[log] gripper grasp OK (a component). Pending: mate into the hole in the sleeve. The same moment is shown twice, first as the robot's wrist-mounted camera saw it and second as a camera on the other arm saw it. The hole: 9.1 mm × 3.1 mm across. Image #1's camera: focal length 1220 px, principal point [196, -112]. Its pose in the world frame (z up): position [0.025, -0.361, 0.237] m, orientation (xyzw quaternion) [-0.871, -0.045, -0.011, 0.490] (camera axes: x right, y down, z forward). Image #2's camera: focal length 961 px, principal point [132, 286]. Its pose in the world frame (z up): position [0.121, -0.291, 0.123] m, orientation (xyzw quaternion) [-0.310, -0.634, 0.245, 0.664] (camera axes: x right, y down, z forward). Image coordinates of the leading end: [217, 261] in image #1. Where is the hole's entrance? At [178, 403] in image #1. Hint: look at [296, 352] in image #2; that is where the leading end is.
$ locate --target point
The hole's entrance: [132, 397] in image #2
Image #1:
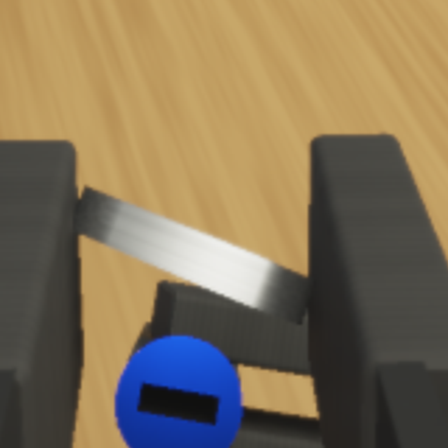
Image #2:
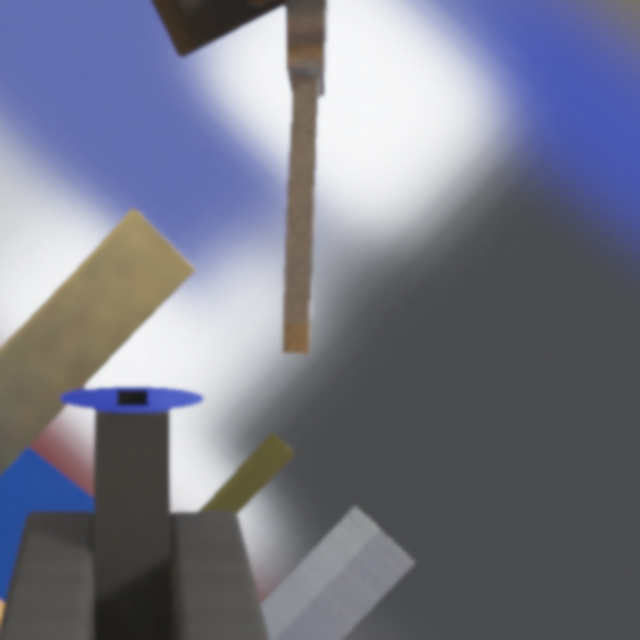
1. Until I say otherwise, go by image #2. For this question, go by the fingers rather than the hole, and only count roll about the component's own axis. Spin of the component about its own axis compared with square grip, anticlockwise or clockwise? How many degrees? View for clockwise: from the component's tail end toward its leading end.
Clockwise, 22.6 degrees

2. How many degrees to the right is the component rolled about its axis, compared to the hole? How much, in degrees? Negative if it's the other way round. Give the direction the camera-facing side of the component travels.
-11.9

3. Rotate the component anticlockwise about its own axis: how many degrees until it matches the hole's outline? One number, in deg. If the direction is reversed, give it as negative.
+11.9

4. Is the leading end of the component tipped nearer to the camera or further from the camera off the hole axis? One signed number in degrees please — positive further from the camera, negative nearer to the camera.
-4.4
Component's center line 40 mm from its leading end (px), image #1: [192, 254]
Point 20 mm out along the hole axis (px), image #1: [175, 435]
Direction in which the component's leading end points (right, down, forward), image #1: [0.07, 0.31, 0.95]
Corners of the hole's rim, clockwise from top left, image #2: [117, 389], [147, 389], [148, 406], [116, 406]
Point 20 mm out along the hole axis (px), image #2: [132, 197]
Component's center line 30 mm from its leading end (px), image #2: [307, 48]
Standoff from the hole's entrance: 4.8 mm
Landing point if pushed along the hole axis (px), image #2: [295, 401]
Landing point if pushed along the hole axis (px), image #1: [216, 259]

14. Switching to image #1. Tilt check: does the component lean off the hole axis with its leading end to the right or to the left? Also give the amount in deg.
Right, 3.8 degrees

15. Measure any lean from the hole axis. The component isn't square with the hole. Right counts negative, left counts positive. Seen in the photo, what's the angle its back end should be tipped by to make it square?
-3.8°
